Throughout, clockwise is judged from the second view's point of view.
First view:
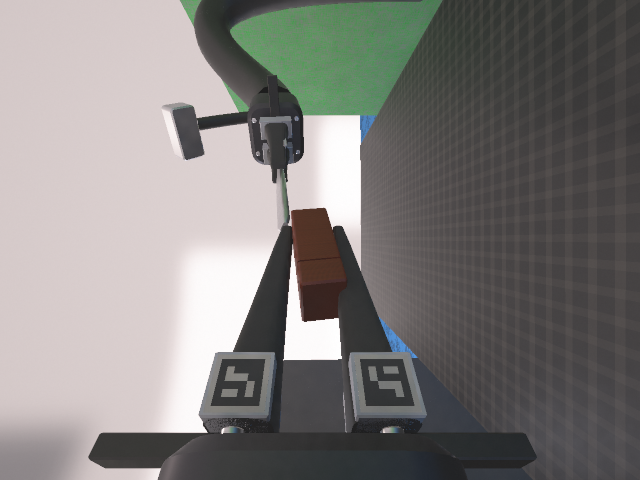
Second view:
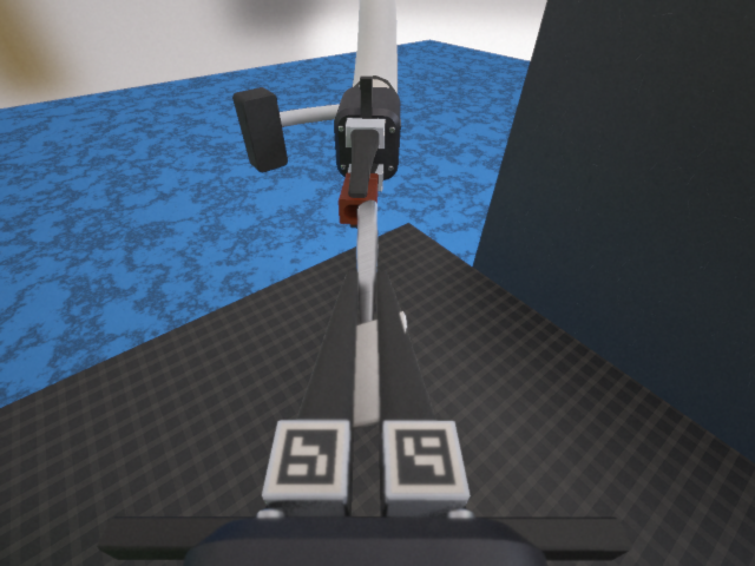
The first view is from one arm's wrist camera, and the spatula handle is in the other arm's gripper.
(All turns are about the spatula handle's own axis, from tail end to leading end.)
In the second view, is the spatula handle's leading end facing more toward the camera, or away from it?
away
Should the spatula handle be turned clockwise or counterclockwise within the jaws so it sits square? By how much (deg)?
clockwise, 24°
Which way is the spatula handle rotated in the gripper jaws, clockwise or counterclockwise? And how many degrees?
counterclockwise, 24°
